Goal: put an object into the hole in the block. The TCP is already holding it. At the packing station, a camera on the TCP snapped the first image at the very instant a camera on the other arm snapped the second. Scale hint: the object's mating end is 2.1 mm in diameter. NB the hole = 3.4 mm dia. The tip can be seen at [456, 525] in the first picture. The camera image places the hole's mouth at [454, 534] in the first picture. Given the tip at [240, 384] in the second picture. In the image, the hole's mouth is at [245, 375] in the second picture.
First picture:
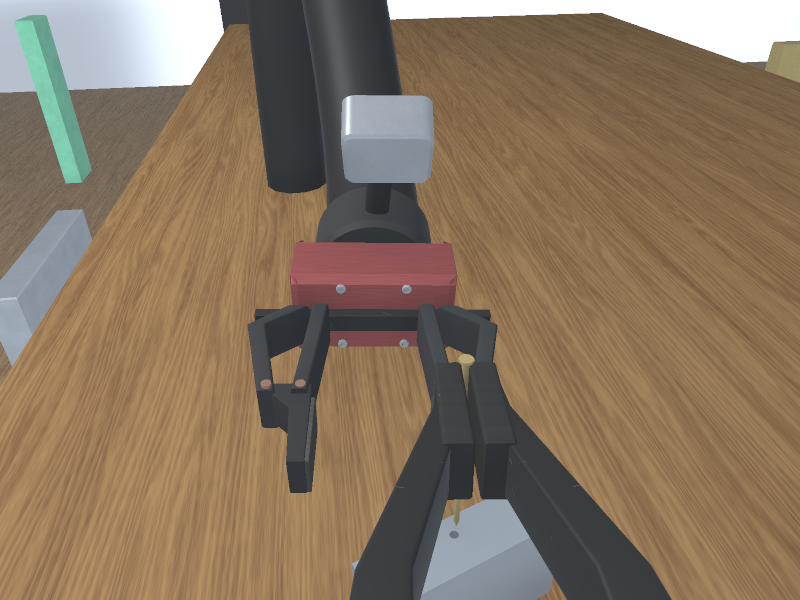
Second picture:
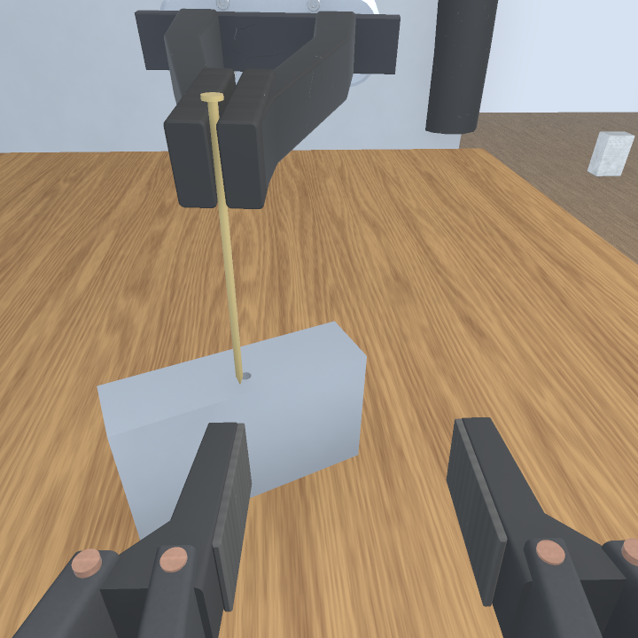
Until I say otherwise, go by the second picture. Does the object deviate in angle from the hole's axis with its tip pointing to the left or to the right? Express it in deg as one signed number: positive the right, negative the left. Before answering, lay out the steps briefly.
Tip at [240, 384]
50 mm back along its center line: [224, 224]
If it were straight, that would be at [224, 224]
The difference has a component of 0.0 px to the right
At about 4.3 px/mm, that's 0.0 / 4.3 = 0.0 mm
Its rear end leans asin(0.0 / 50) = 0° that way
Final answer: 0
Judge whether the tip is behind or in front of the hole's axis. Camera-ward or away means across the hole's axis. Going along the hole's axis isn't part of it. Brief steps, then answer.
The second picture: tip at [240, 384], hole at [245, 375]
The first picture: tip at [456, 525], hole at [454, 534]
Let g be the gap along the axis, d the offset away from the second picture's camera, and s the offset to the right in the second picture
s ≈ -1.8 mm
In the second picture it looks -2.2 mm out along the axis: 0.76 g + 0.65 d = -2.2
In the first picture it looks 3.2 mm out along the axis: 0.6 g - 0.76 d - 0.27 s = 3.2
Solving: g = 0.1 mm, d = -3.5 mm
Final answer: in front
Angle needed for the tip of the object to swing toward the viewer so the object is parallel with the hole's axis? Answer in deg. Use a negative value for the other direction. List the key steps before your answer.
If it were straight, the object would be seen about 49° from end-on
It's seen about 49° from end-on
Its rear end leans 49 - 49 = 0°
Final answer: 0
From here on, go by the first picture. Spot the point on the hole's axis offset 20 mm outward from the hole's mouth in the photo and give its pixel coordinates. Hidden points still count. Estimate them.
[456, 498]
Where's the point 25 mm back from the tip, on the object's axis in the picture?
[458, 479]
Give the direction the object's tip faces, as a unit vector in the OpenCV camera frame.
[0.01, 0.84, 0.54]
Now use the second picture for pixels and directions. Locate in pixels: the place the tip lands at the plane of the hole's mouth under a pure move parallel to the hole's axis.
[240, 384]
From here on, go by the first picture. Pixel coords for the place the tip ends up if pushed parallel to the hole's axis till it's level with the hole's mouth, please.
[456, 525]
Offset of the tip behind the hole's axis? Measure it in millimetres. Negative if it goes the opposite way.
3.9
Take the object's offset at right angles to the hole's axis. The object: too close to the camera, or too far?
Too far
